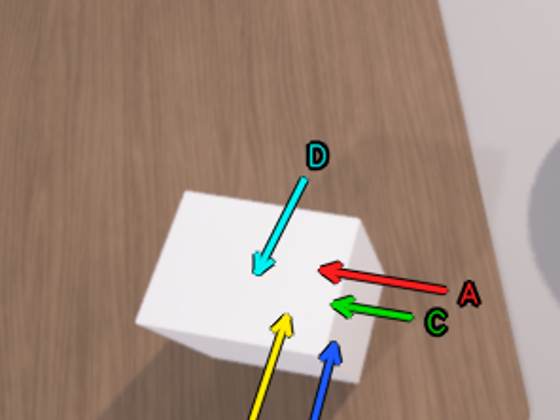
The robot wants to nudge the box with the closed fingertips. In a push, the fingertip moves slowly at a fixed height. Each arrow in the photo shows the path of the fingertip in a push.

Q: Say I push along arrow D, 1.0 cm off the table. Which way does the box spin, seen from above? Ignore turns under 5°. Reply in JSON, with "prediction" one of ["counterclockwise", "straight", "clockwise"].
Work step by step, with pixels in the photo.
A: The push goes from (304, 179) to (257, 271).
In the photo, it goes mostly down.
The center of mass is at (279, 295). Projected to the push's height, it's at (294, 309).
The push's line passes left of the center of mass.
Pushing down, left of the center of mass, turns it counterclockwise.
Answer: {"prediction": "counterclockwise"}
